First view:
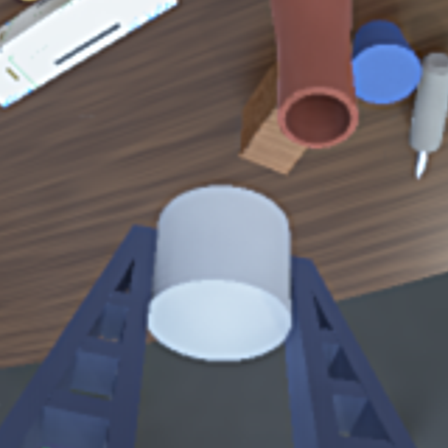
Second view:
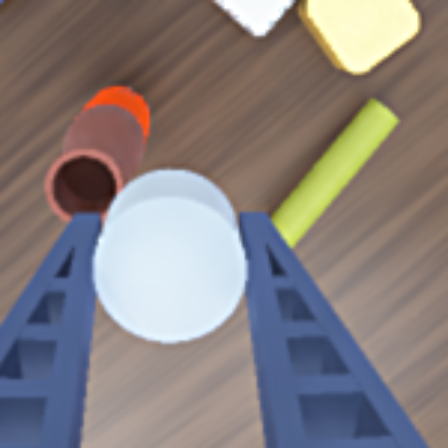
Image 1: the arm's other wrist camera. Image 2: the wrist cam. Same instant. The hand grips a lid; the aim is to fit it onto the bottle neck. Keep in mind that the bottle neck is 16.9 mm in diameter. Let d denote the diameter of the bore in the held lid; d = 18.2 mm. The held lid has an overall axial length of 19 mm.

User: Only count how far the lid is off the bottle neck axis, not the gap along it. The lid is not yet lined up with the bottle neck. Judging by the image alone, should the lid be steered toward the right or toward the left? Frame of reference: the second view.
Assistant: Toward the left
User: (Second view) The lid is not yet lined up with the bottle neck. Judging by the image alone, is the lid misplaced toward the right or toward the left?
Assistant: Toward the right
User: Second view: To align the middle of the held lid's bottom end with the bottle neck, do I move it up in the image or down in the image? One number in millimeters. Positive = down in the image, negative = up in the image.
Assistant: 0
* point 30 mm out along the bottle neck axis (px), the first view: (323, 229)
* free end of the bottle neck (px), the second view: (84, 188)
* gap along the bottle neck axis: 35 mm
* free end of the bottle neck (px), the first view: (318, 119)
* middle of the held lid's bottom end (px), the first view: (223, 230)
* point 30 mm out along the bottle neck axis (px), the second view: (67, 225)
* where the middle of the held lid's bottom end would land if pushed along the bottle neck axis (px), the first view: (234, 99)
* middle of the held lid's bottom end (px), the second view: (171, 234)
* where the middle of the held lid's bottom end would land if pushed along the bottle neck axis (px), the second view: (170, 189)
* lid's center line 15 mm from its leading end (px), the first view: (219, 302)
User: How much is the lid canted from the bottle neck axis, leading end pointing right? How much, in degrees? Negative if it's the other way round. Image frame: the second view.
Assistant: 1
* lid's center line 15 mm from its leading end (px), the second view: (170, 262)
